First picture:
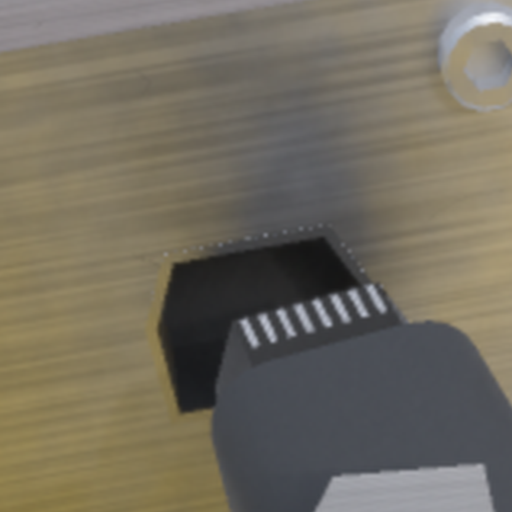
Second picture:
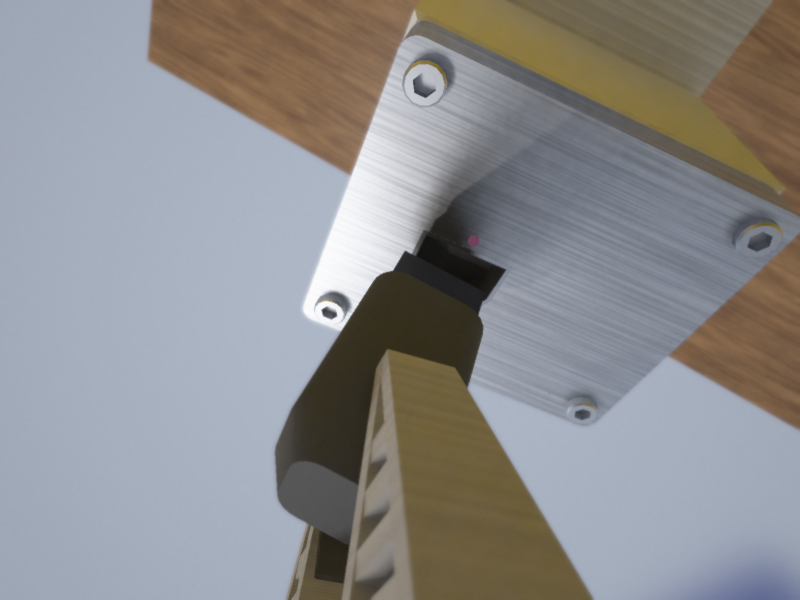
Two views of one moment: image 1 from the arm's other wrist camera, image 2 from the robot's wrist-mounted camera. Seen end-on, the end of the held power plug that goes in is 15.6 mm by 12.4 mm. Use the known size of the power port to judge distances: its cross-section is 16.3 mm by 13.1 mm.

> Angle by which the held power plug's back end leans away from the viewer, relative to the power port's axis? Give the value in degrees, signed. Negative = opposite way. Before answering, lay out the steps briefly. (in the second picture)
If it were straight, the held power plug would be seen about 38° from end-on
It's seen about 36° from end-on
Its back end leans 38 - 36 = 2° toward the viewer, so its tip points away from the viewer
Final answer: -2

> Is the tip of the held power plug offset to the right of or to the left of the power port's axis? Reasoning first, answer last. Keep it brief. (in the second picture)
Tip at (430, 296), power port at (451, 278)
Gap along the axis ≈ 7.6 mm
Pushed straight in, it lands at (434, 272)
Its miss has a component of 17.2 px to the left
Scale that way ≈ 5.26 px/mm
Offset = 17.2 / 5.26 = 3.3 mm
Final answer: Left

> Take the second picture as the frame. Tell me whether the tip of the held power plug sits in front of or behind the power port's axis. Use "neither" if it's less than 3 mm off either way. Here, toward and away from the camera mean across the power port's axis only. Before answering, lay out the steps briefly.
The second picture: tip at (430, 296), power port at (451, 278)
The first picture: tip at (318, 372), power port at (264, 325)
Let g be the gap along the axis, d the offset away from the second picture's camera, and s the offset to the right in the second picture
s ≈ -3.3 mm
In the second picture it looks 3.6 mm out along the axis: 0.58 g + 0.82 d + 0.02 s = 3.6
In the first picture it looks 3.8 mm out along the axis: 0.54 g - 0.79 d + 0.29 s = 3.8
Solving: g = 7.5 mm, d = -0.9 mm
Final answer: neither

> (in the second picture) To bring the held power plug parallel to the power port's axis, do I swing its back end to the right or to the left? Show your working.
Tip at (430, 296)
30 mm back along its center line: (376, 415)
If it were straight, that would be at (408, 429)
The difference has a component of 32.9 px to the left
At about 7.42 px/mm, that's 32.9 / 7.42 = 4.4 mm
Its back end leans asin(4.4 / 30) = 8° that way, so its tip points to the right
Final answer: Right
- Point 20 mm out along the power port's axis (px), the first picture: (292, 486)
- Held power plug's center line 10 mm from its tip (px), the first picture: (356, 449)
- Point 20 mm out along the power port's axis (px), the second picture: (442, 349)
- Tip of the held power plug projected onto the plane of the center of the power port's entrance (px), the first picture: (307, 315)

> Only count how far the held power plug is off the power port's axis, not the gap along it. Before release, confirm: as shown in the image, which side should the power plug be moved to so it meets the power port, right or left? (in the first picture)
Left

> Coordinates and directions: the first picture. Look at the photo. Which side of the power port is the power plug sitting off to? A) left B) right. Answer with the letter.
B
